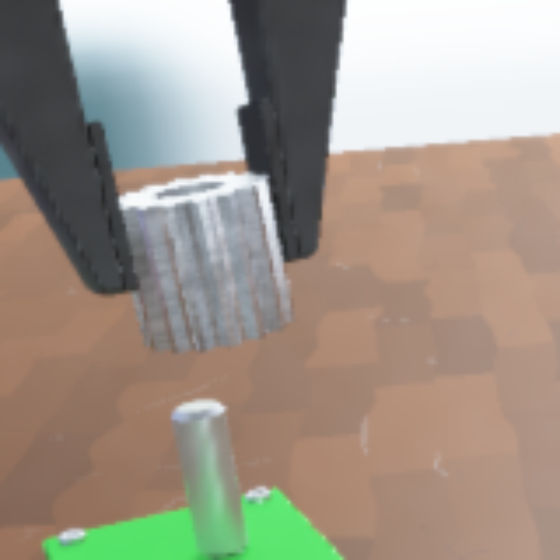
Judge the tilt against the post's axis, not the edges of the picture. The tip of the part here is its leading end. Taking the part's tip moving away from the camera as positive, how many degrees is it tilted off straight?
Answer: 3°
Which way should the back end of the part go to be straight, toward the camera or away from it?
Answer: Away from the camera, by 3°.
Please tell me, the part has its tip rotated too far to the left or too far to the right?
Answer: Too far to the right.
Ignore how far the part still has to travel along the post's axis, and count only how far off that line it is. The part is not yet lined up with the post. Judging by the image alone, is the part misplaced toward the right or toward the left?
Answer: Toward the right
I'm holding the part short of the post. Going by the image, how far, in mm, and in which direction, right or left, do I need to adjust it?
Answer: 6.2 mm, left
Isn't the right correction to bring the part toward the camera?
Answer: No
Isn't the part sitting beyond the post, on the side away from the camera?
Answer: No
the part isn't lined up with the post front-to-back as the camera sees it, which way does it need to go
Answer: back, away from the camera
